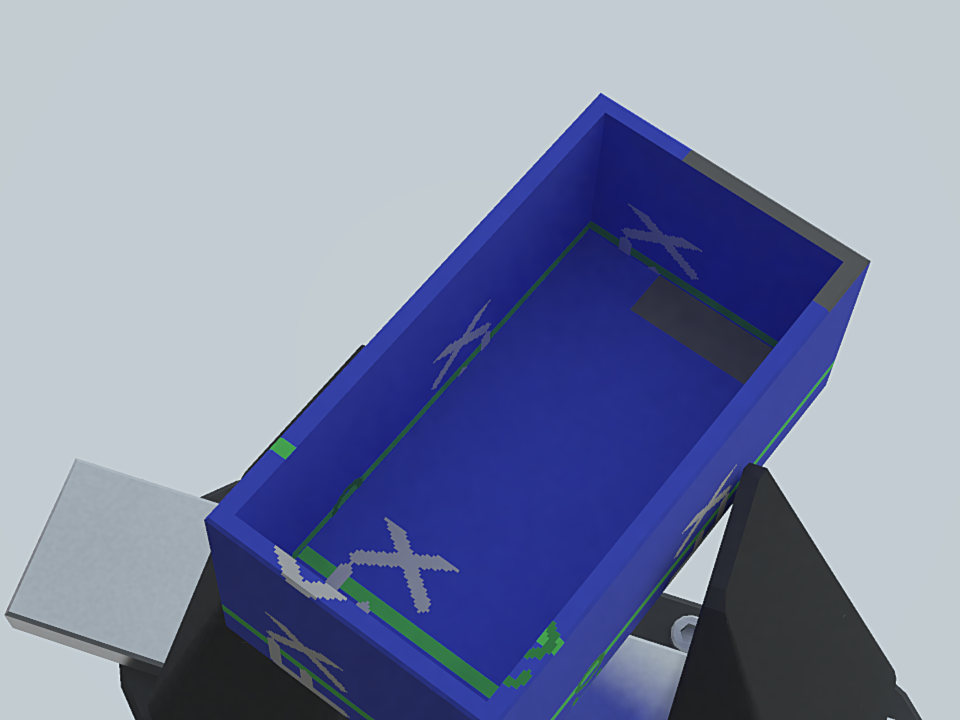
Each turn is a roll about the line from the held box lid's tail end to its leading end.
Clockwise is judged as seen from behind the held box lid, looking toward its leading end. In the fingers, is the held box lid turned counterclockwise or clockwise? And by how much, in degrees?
Counterclockwise, 19°
